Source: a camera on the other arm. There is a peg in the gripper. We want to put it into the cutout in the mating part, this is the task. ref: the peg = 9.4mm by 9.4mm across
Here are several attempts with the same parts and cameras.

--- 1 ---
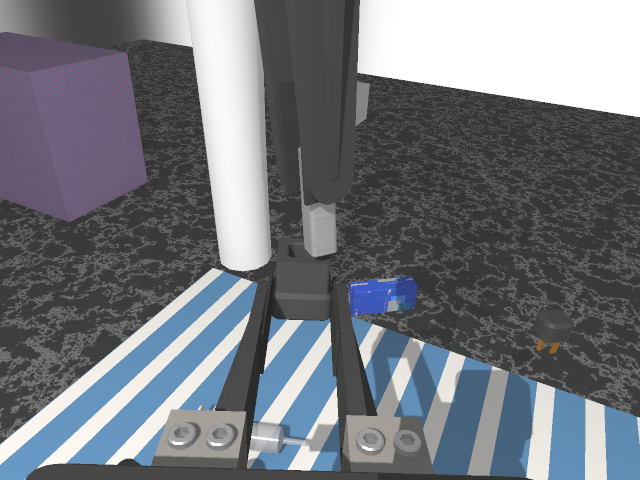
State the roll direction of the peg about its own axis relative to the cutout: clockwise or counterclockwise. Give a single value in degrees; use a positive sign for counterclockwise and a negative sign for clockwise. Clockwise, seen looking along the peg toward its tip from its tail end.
21

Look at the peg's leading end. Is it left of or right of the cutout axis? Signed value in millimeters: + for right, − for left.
5.9

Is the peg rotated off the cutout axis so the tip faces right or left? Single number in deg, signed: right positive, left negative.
6

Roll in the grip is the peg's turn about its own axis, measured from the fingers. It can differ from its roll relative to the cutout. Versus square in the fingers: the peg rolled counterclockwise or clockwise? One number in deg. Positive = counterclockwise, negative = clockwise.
-12
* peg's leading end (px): (320,250)
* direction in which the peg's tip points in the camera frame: [0.04, 0.90, 0.43]
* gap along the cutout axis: 3.3 mm

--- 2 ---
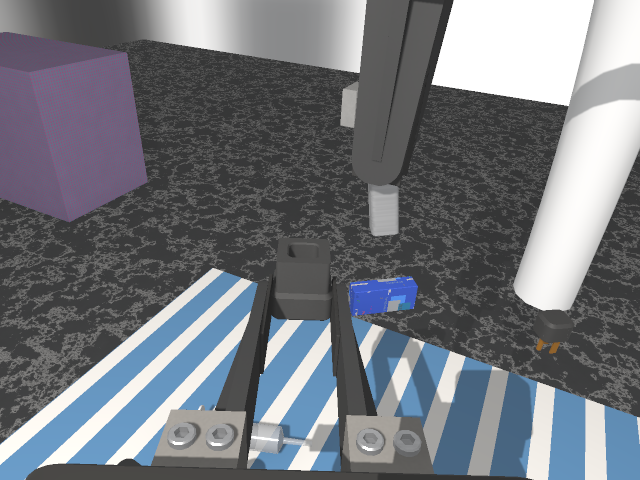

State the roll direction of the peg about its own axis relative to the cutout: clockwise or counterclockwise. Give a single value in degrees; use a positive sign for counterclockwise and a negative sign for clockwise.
0

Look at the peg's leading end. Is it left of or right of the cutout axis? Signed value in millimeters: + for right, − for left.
27.9

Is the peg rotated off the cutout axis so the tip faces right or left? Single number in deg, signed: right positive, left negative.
8

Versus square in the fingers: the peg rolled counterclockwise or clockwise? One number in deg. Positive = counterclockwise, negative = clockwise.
21
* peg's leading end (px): (383,230)
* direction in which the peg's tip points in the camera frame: [0.08, 0.89, 0.45]
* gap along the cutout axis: 9.1 mm

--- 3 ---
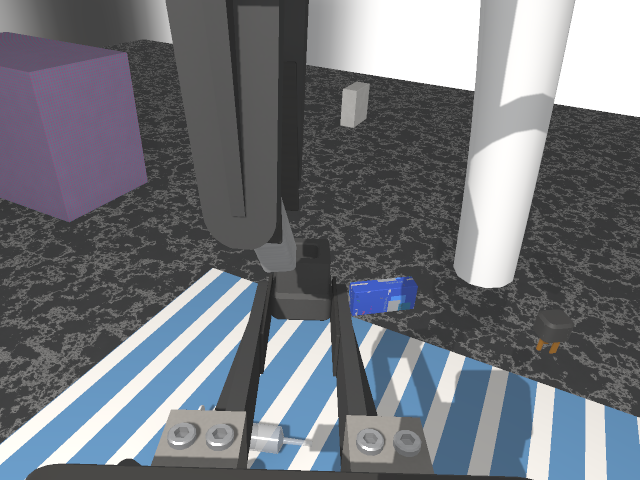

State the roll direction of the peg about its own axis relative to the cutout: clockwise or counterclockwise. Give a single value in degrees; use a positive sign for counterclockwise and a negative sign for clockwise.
-1

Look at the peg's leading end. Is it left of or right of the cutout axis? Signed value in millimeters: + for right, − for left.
-7.5

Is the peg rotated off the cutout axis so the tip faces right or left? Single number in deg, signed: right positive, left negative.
10

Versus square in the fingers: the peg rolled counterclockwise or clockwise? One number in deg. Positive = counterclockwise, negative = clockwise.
8
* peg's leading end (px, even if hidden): (280,257)
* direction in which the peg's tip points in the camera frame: [0.11, 0.51, 0.85]
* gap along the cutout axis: 14.7 mm

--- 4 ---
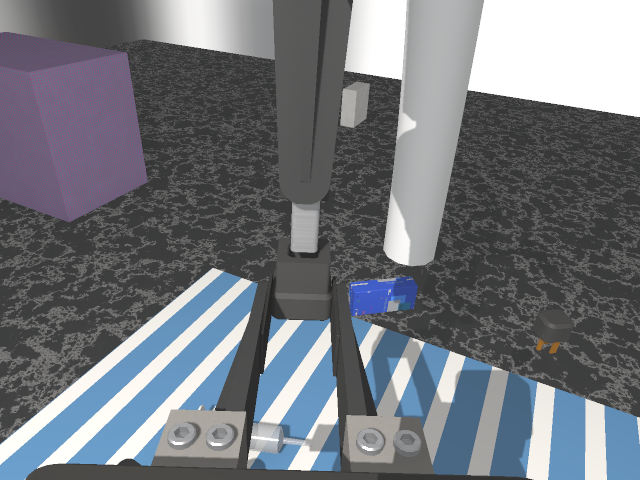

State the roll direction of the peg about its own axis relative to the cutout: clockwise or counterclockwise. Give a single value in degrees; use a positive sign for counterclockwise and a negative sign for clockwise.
0

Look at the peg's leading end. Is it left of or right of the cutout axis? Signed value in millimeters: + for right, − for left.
0.0

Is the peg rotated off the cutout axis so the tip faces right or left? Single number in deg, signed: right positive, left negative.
0

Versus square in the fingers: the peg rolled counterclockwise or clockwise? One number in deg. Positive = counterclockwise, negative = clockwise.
0
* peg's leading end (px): (303,247)
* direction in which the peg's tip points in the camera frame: [-0.06, 0.89, 0.45]
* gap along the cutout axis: 1.2 mm

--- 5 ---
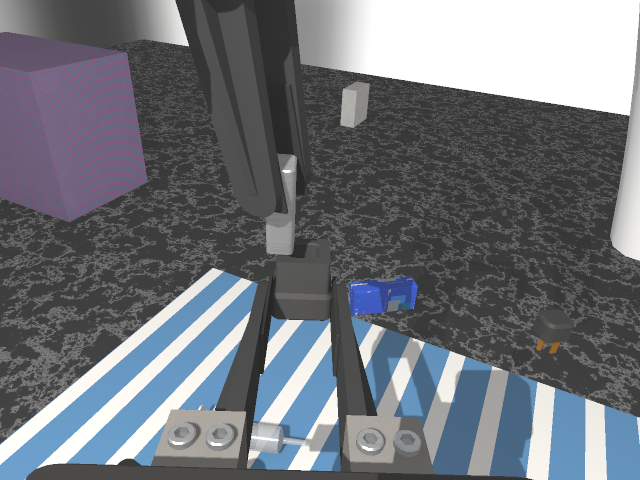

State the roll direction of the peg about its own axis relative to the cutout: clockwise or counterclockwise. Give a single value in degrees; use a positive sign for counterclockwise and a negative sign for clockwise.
-2

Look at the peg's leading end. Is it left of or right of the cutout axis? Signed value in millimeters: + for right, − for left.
-8.4

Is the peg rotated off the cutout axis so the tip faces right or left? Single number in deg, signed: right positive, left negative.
0

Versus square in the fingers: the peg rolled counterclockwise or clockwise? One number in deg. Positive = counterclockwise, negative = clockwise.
28
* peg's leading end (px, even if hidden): (280,246)
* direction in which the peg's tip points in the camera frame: [-0.06, 0.73, 0.69]
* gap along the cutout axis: 1.4 mm

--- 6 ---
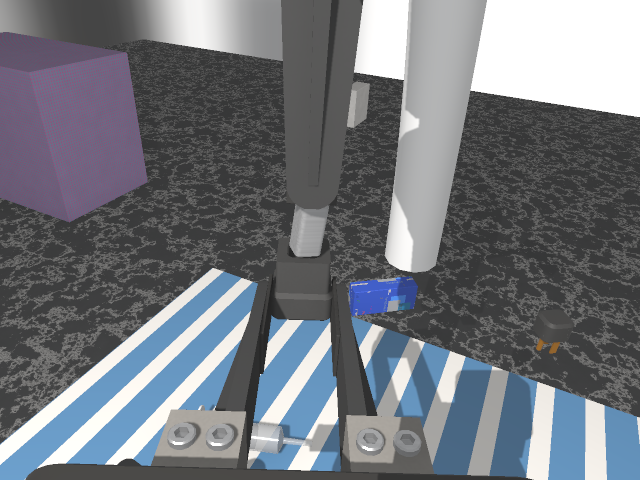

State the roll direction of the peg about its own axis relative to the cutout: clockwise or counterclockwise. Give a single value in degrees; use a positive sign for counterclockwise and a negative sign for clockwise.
19

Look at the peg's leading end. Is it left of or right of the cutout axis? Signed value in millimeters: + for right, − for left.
0.2

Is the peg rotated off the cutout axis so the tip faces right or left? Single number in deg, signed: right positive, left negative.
-6

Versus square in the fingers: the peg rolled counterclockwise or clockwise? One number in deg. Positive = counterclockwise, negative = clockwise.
19
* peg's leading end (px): (304,250)
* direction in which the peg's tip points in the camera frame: [-0.16, 0.87, 0.46]
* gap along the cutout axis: 1.4 mm

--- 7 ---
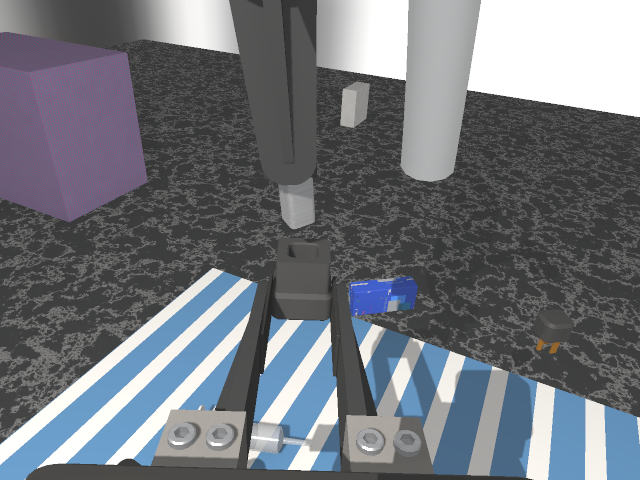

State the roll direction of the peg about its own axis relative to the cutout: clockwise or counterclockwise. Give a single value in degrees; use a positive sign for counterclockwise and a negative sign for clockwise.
27

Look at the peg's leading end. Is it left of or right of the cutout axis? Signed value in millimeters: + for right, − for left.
-2.3

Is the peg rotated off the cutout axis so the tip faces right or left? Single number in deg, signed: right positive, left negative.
6

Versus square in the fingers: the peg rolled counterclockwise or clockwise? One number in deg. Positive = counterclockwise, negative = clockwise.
27
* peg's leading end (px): (298,220)
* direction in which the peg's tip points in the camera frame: [0.04, 0.78, 0.62]
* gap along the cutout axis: 12.5 mm

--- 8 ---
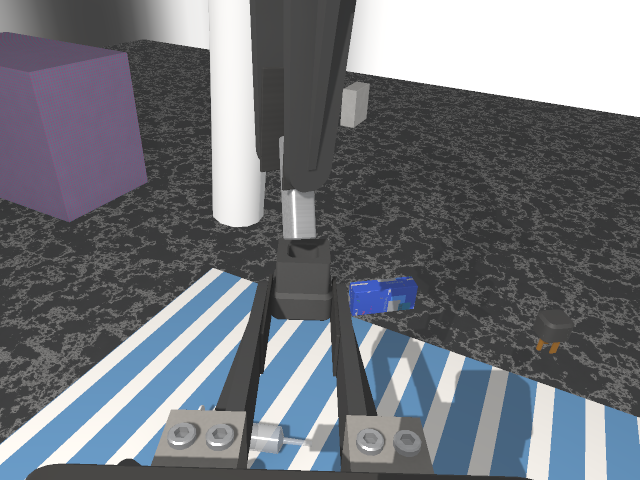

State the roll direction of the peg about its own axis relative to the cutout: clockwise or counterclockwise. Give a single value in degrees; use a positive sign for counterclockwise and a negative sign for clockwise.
30

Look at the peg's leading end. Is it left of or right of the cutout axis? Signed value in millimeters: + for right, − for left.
-1.7

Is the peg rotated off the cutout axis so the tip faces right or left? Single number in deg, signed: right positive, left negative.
5

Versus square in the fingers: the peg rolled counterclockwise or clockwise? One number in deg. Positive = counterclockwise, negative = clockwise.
-3
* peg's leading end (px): (299,239)
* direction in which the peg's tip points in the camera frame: [0.04, 1.00, 0.03]
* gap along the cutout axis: 5.1 mm
